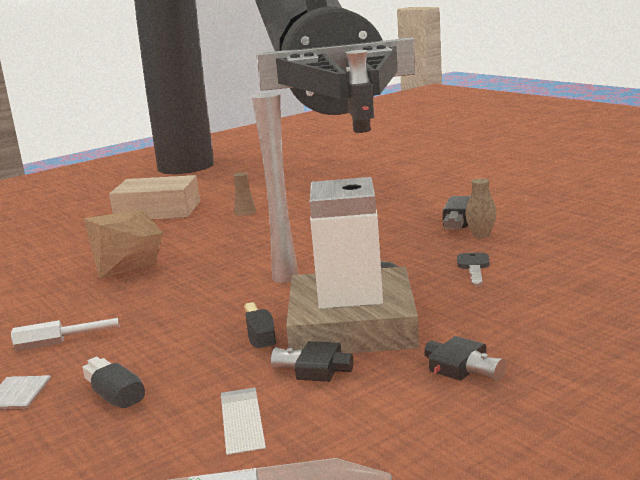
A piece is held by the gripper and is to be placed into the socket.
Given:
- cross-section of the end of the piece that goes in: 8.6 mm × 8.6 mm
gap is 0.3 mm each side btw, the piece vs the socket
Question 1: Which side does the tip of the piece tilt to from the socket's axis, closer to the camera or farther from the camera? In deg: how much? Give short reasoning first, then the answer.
If it were straight, the piece would be seen about 78° from end-on
It's seen about 78° from end-on
Its rear end leans 78 - 78 = 0°
=> 0 deg
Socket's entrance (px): (351, 187)
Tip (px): (362, 131)
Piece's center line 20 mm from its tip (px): (359, 91)
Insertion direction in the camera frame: [0.09, 0.94, 0.34]
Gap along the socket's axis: 29.6 mm
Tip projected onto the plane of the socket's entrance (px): (365, 186)
